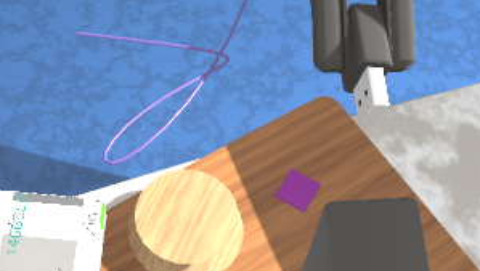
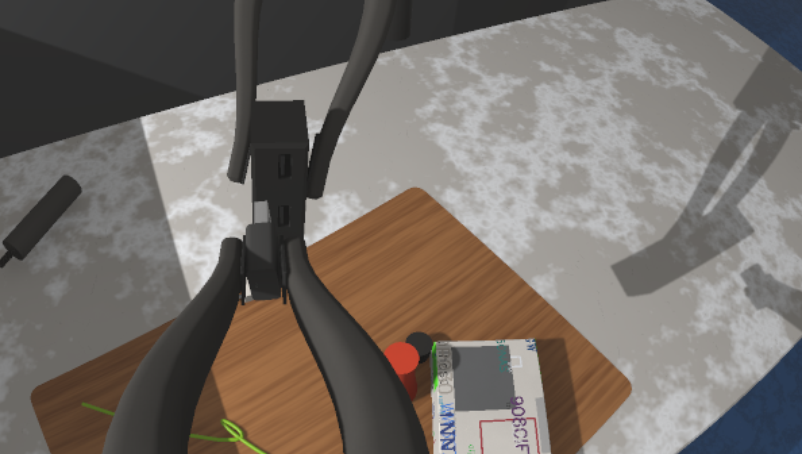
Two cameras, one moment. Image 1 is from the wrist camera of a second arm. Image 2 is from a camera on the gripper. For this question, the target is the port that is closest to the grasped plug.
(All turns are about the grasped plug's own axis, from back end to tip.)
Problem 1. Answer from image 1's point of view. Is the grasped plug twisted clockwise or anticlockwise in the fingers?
clockwise
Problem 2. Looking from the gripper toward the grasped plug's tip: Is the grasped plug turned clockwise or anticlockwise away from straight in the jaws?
anticlockwise
